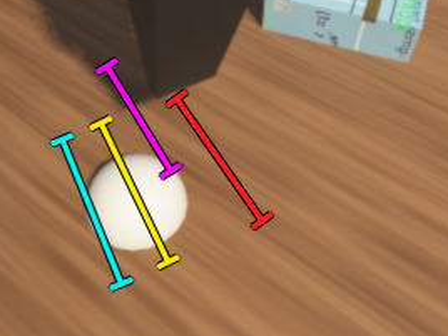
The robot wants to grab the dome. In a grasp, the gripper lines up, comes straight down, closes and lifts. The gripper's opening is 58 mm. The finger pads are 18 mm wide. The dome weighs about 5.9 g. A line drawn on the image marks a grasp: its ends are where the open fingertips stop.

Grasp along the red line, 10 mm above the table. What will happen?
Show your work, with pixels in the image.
Open fingertips: (176, 98) and (262, 220)
Way in: clear.
Between the pads: nothing. They close 7 mm to the side of it.
Answer: The fingers miss it, and close on air.
